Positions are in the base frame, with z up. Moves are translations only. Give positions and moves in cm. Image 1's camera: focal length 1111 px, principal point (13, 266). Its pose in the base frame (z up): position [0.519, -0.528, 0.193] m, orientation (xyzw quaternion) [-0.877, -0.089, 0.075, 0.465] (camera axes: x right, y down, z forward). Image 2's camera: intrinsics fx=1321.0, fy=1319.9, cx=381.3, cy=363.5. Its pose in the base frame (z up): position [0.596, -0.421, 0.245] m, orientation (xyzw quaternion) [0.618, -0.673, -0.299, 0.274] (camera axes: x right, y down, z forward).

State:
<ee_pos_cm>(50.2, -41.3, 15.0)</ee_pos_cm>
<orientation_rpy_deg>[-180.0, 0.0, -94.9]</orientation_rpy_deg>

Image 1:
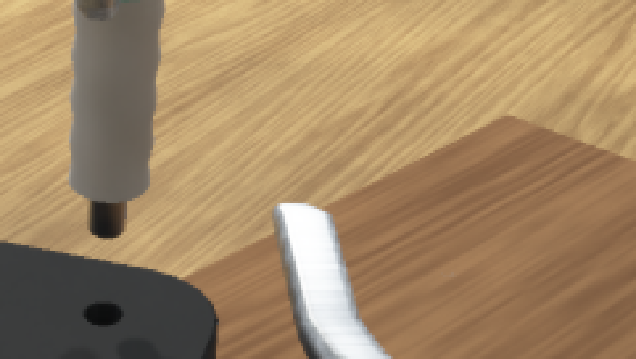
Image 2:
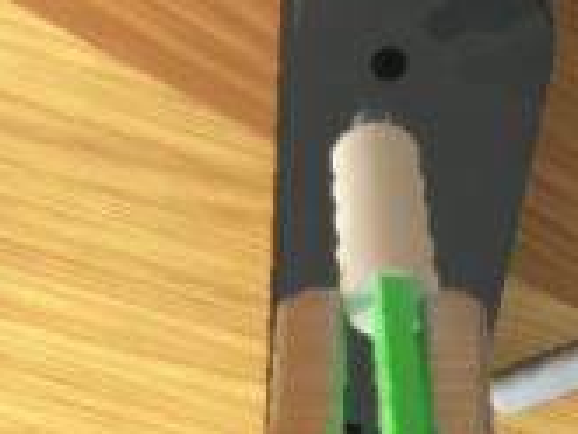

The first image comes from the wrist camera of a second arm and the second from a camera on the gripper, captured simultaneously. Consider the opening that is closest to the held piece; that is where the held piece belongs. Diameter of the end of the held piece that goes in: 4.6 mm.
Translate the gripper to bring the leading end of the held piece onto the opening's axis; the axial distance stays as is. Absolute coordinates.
(50.2, -41.5, 15.0)

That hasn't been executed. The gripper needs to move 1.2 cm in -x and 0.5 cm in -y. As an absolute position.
(49.0, -41.8, 15.0)
